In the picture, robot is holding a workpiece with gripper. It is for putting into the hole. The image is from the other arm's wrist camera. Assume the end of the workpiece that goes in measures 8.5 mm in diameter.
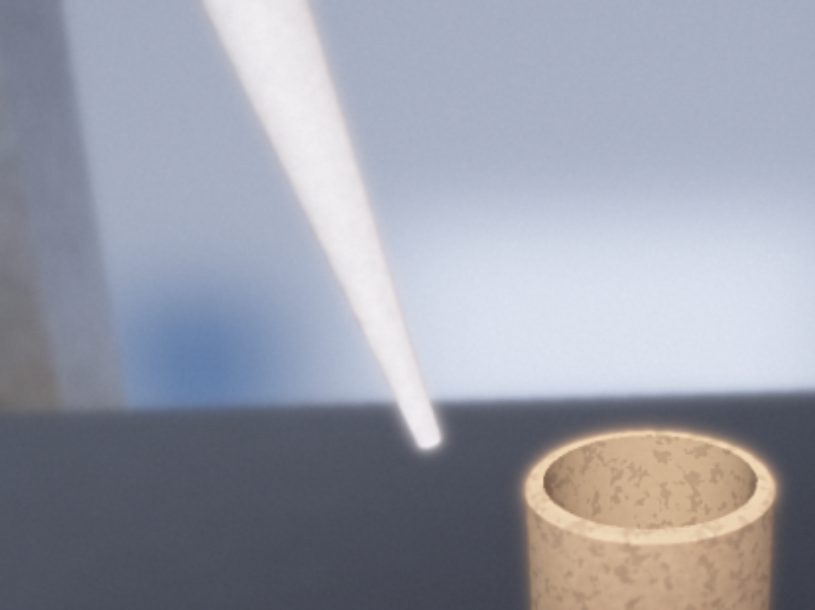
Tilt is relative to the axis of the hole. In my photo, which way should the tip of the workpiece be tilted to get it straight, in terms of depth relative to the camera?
Toward the camera
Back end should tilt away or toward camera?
away
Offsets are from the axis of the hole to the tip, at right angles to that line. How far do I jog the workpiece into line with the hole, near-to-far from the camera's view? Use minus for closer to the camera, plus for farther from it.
+1.9 mm
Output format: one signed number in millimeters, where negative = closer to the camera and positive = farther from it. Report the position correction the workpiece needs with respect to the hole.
1.9
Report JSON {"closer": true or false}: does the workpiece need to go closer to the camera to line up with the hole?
{"closer": false}
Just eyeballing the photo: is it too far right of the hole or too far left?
It's too far left.
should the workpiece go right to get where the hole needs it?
yes
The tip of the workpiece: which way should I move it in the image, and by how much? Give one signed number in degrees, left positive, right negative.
14°
